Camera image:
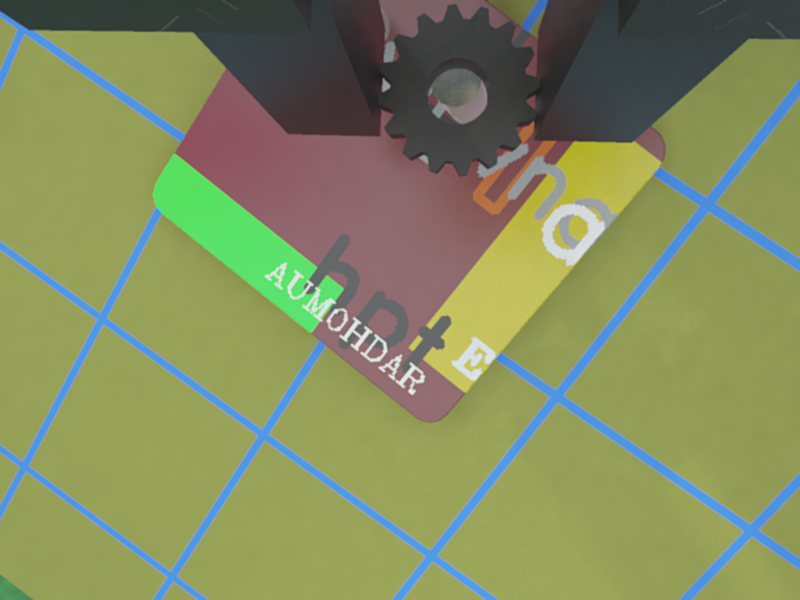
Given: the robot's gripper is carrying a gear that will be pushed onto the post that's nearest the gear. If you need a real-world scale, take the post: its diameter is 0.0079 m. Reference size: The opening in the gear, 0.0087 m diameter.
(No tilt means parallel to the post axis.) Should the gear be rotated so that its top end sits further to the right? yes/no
no
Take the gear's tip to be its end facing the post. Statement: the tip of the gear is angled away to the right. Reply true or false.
false
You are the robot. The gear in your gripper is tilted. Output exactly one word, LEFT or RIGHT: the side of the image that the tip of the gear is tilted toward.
LEFT
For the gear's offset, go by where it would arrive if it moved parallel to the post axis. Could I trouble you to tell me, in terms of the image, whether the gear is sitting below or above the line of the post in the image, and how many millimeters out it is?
Below, 4 mm
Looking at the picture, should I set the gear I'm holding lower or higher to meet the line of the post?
higher
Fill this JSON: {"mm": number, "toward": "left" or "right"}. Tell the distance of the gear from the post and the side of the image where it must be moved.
{"mm": 1, "toward": "left"}
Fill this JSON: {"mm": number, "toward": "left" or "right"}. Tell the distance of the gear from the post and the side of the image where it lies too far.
{"mm": 1, "toward": "right"}
